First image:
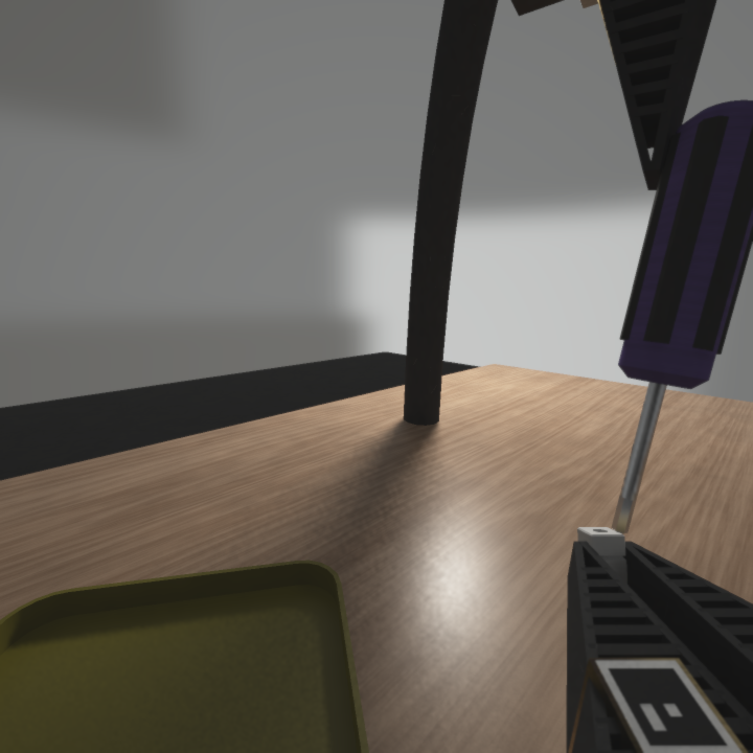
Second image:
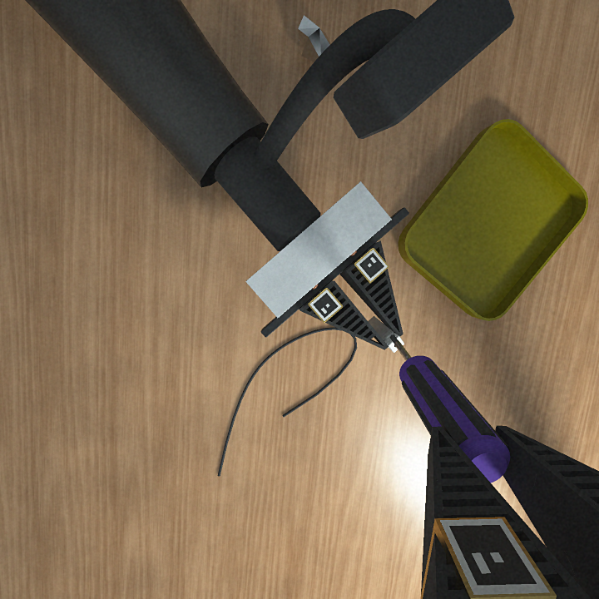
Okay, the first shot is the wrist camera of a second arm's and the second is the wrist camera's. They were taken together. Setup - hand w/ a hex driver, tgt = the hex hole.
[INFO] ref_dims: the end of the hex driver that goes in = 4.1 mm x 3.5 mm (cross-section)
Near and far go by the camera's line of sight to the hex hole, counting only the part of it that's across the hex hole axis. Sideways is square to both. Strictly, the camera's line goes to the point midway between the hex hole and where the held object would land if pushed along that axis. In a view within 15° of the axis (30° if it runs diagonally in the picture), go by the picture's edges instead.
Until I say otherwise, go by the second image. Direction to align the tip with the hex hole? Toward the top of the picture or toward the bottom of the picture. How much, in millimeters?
2.2 mm down

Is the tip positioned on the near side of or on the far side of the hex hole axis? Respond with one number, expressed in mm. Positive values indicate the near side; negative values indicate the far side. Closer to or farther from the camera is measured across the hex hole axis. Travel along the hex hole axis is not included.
10.6

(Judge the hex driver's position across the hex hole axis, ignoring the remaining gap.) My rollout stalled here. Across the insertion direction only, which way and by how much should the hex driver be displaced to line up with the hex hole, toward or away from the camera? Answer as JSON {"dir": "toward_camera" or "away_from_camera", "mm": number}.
{"dir": "away_from_camera", "mm": 10.6}

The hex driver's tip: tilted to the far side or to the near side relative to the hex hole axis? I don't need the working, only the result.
far side

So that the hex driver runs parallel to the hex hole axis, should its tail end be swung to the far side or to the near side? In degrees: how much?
15° to the far side
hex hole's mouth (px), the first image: [600, 530]
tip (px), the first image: [619, 530]
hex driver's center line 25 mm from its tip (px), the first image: [641, 445]
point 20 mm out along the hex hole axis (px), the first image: [596, 464]
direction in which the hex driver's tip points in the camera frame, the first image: [-0.17, 0.98, 0.12]
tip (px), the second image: [392, 336]
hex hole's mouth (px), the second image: [396, 344]
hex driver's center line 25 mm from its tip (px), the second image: [405, 354]
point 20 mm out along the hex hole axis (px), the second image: [414, 359]
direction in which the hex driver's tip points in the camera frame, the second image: [-0.03, -0.31, 0.95]
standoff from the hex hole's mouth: 2.7 mm
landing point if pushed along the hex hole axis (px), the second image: [390, 335]
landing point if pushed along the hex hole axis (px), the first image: [619, 541]
